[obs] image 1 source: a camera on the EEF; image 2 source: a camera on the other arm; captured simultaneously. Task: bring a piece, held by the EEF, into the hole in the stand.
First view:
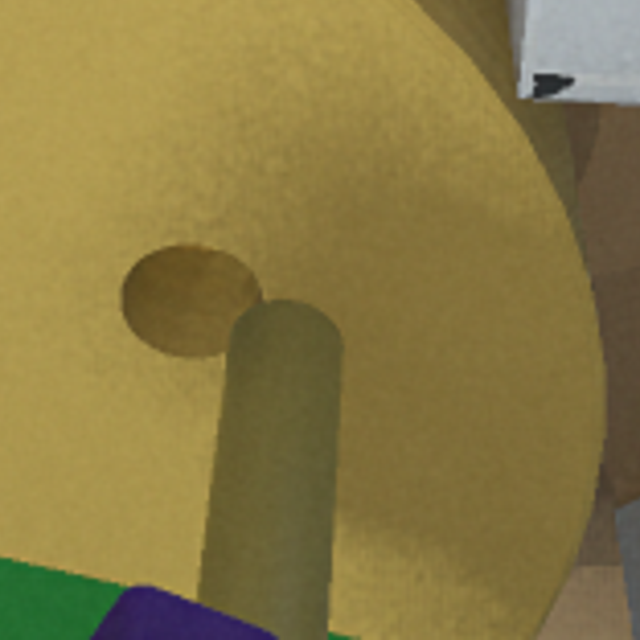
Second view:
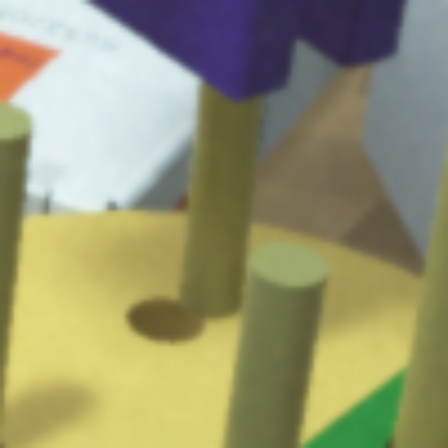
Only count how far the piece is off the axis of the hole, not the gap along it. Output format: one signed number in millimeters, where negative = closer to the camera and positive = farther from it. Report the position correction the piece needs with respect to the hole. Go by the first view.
-2.3
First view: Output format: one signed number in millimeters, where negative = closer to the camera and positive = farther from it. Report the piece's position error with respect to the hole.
2.3
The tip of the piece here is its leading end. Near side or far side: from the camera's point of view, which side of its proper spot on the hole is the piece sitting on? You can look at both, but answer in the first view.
Far side
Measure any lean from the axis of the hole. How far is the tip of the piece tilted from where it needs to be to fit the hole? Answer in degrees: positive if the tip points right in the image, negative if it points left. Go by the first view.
+2°
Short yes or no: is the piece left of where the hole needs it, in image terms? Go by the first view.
No
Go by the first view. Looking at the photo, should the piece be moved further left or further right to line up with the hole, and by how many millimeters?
Further left, 5.1 mm
